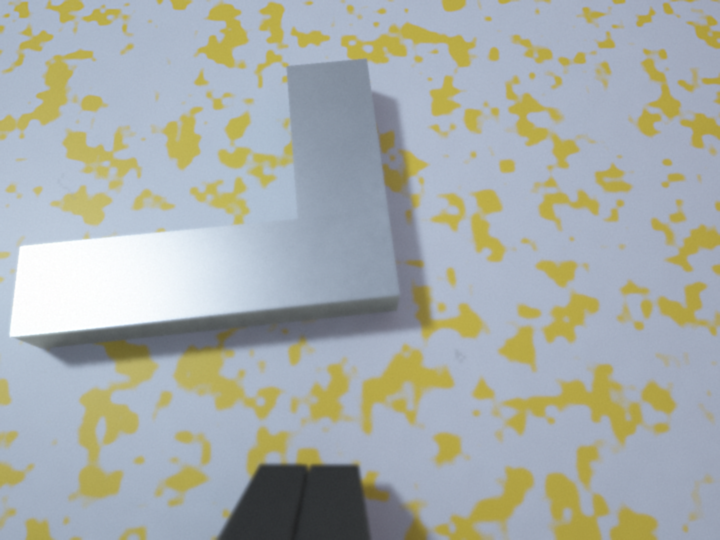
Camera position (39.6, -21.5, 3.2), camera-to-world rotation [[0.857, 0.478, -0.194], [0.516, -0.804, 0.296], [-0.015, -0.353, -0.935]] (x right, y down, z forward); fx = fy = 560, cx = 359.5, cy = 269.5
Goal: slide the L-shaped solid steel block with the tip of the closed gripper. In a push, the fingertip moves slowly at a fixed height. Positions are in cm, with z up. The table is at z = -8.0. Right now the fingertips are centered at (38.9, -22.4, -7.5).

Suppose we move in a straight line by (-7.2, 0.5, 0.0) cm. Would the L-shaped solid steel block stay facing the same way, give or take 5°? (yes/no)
no

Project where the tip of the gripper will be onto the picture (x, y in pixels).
(26, 283)

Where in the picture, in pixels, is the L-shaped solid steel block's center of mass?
(257, 231)

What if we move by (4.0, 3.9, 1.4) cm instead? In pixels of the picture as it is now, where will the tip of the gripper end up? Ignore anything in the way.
(642, 424)

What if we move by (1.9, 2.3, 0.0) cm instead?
(466, 445)
